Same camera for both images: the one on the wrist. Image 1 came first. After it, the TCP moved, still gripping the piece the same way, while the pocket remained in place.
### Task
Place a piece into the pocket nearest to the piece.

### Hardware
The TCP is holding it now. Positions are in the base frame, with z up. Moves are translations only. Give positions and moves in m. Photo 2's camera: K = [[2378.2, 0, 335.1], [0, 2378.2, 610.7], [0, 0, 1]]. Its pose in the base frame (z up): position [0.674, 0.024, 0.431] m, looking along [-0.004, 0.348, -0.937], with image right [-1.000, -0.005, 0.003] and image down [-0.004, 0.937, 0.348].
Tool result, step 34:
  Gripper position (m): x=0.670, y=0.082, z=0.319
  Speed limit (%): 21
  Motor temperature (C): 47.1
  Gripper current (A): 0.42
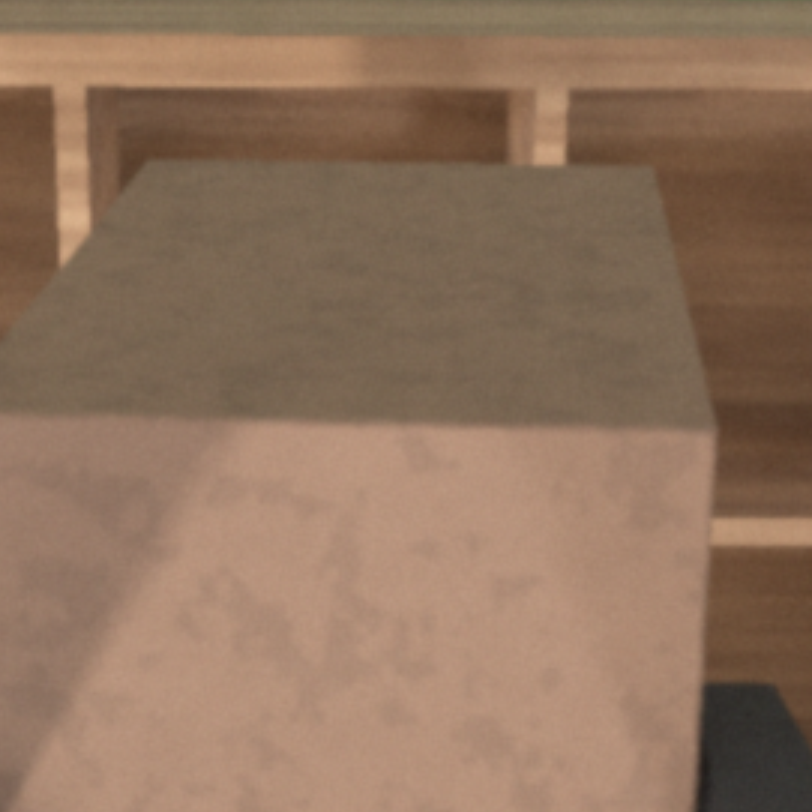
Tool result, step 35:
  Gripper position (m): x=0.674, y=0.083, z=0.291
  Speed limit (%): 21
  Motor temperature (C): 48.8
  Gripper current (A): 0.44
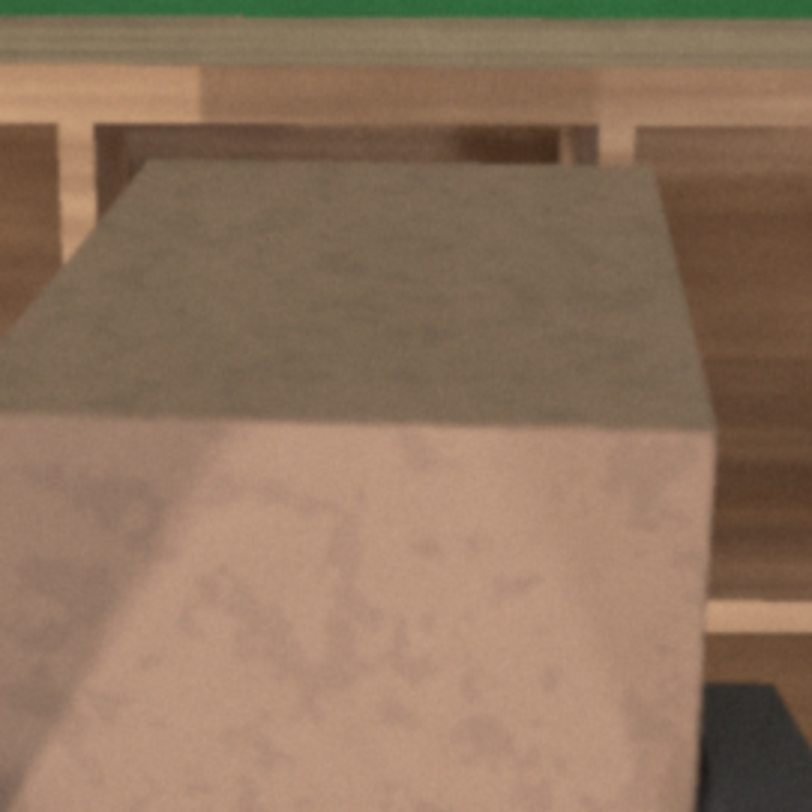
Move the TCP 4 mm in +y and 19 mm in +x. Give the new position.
x=0.693, y=0.087, z=0.291

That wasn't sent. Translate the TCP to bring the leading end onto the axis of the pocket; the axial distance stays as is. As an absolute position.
x=0.679, y=0.082, z=0.291

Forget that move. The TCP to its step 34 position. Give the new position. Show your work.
Now at x=0.674, y=0.083, z=0.291
Move by x=-0.004, y=-0.001, z=0.028
x: 0.674 - 0.004 = 0.670
y: 0.083 - 0.001 = 0.082
z: 0.291 + 0.028 = 0.319
=> x=0.670, y=0.082, z=0.319
